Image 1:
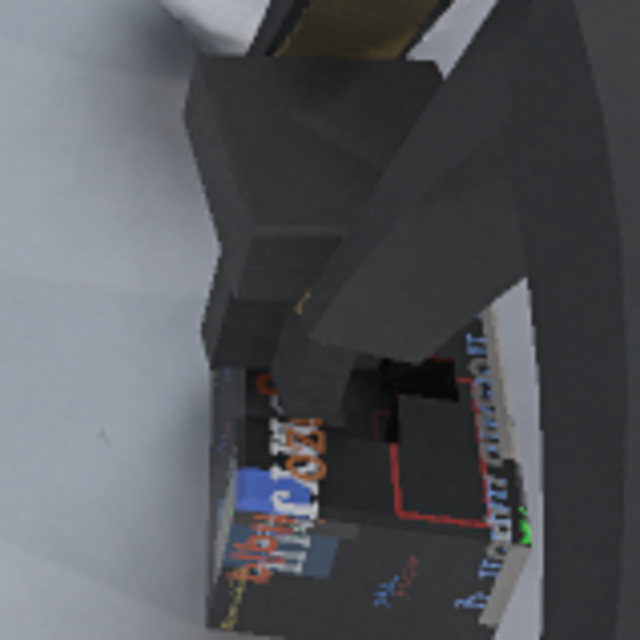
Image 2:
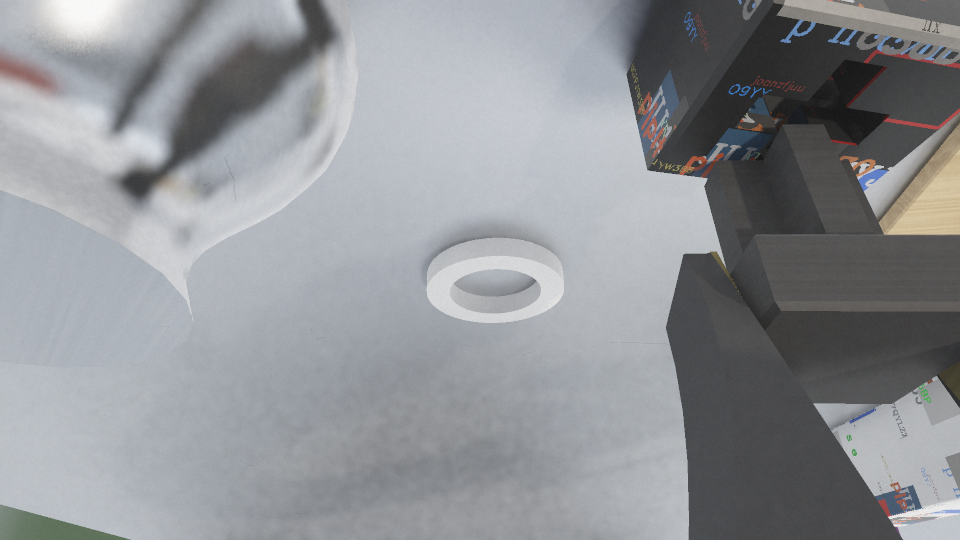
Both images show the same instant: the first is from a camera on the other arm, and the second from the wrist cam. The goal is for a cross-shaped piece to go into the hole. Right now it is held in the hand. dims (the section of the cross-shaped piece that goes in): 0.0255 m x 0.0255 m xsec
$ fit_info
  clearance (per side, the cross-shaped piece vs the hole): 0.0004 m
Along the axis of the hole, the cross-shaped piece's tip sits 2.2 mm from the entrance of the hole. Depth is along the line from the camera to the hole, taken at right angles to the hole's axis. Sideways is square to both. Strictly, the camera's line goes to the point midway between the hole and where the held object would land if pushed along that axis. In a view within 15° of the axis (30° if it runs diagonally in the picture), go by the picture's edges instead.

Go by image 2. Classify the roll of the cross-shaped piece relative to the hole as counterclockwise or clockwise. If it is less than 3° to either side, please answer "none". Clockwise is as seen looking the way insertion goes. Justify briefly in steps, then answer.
Across its tip, its midline runs from [709, 173] to [839, 173]
Matched to the hole, that would run from [715, 164] to [831, 183]
So it's rolled about 13° counterclockwise
Answer: Counterclockwise
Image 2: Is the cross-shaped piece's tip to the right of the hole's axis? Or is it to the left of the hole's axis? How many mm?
Left, 9.0 mm
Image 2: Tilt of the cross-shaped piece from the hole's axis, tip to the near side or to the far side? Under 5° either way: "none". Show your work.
If it were straight, the cross-shaped piece would be seen about 55° from end-on
It's seen about 52° from end-on
Its rear end leans 55 - 52 = 3° to the near side, so its tip points to the far side
Answer: none
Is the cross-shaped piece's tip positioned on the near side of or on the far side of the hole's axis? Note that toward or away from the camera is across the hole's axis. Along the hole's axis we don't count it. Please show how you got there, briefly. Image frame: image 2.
Image 2: tip at [774, 173], hole at [811, 121]
Image 1: tip at [288, 348], hole at [368, 368]
Let g be the gap along the axis, d the offset away from image 2's camera, and s the offset to the right in image 2
s ≈ -9.0 mm
In image 2 it looks 6.6 mm out along the axis: 0.79 g + 0.62 d + 0.03 s = 6.6
In image 1 it looks -1.0 mm out along the axis: 0.67 g - 0.66 d - 0.33 s = -1.0
Solving: g = 2.2 mm, d = 8.3 mm
Answer: Far side
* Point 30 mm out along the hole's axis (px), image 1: [410, 225]
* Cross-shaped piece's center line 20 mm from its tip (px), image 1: [318, 251]
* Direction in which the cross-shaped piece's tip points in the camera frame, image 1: [-0.13, 0.81, 0.57]
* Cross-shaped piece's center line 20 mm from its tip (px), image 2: [804, 255]
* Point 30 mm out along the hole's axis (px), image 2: [872, 259]
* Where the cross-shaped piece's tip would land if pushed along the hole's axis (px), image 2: [771, 165]
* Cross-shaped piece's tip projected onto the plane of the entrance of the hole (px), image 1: [286, 358]
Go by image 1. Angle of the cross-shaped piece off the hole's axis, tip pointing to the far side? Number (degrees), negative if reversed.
-3
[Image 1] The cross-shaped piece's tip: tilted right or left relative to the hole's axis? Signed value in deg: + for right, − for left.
-2
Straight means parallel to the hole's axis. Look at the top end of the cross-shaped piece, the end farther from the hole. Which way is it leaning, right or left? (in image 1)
Right
